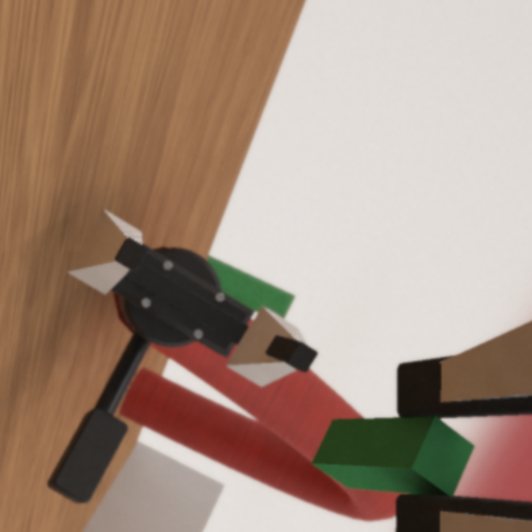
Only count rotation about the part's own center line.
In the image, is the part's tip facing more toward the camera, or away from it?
Away

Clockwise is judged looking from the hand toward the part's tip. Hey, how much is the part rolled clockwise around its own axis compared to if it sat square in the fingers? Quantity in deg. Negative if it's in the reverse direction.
29
